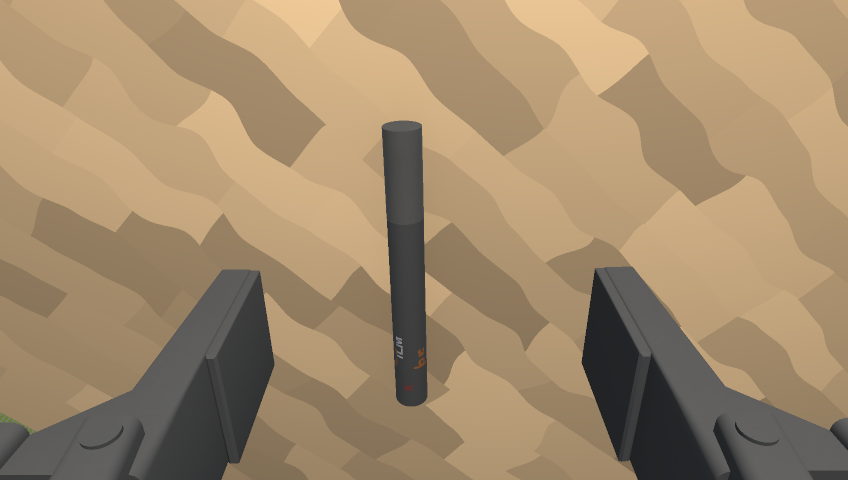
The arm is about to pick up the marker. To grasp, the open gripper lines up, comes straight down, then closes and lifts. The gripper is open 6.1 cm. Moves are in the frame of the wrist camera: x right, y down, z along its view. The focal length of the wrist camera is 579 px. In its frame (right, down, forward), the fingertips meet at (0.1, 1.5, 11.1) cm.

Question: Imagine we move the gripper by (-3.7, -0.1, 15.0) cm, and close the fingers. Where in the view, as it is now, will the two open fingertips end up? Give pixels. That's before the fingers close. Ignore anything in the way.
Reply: (274, 272) and (410, 271)

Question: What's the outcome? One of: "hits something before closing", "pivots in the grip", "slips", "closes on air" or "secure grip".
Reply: hits something before closing

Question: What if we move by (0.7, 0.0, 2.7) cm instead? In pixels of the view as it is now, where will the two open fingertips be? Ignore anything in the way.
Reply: (326, 303) and (582, 301)

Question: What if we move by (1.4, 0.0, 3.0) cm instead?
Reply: (358, 302) and (610, 300)
